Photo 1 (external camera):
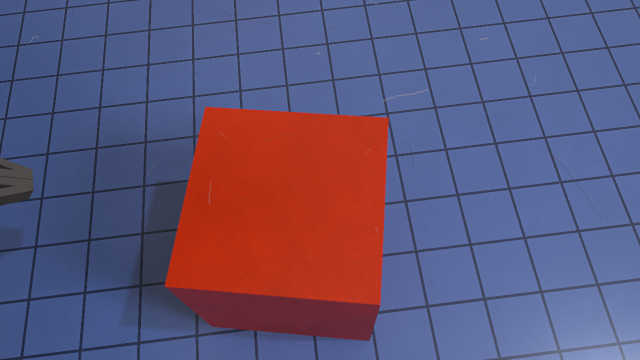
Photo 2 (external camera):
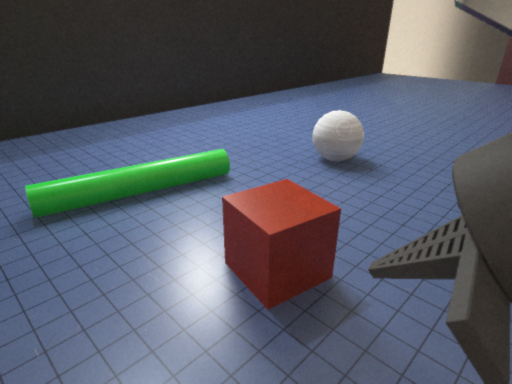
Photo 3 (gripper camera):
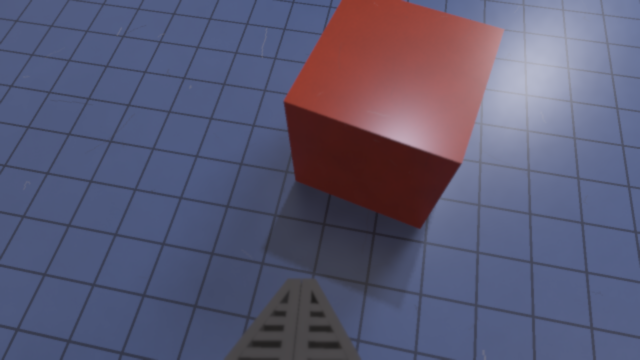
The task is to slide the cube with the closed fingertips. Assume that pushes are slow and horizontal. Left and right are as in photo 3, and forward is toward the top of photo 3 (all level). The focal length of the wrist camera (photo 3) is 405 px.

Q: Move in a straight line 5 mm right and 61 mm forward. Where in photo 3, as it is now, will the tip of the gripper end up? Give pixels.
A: [321, 103]

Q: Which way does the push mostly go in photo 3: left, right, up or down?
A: up

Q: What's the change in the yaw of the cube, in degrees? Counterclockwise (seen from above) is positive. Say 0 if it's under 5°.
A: -10
